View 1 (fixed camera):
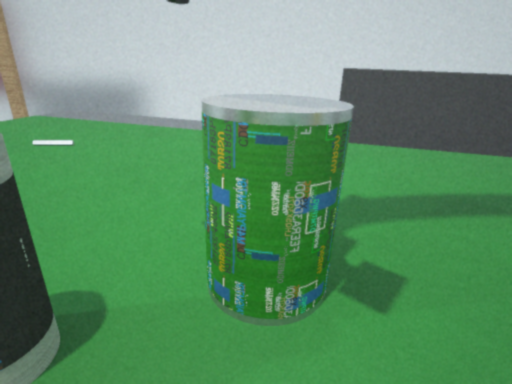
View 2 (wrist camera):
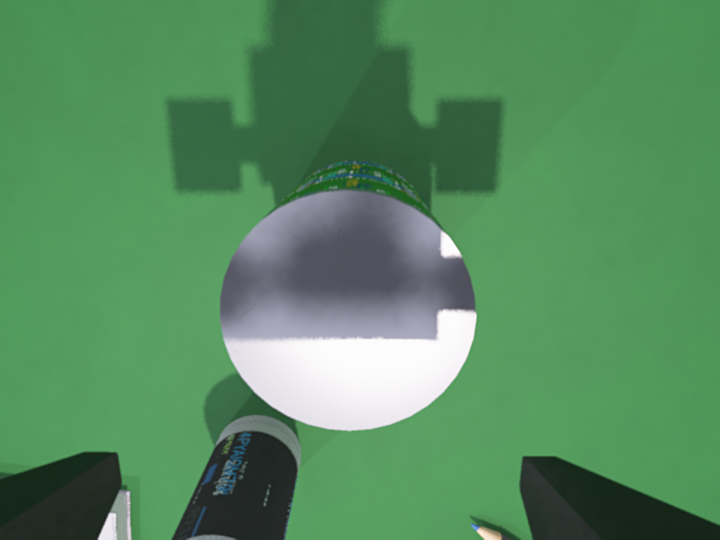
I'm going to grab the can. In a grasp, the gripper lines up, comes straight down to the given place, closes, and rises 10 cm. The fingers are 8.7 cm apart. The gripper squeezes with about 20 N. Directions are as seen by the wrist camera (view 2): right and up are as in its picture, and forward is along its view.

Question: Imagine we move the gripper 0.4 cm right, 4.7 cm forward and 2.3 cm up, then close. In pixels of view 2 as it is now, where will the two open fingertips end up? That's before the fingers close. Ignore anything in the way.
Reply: (205, 334) and (487, 336)

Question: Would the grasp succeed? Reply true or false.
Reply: true
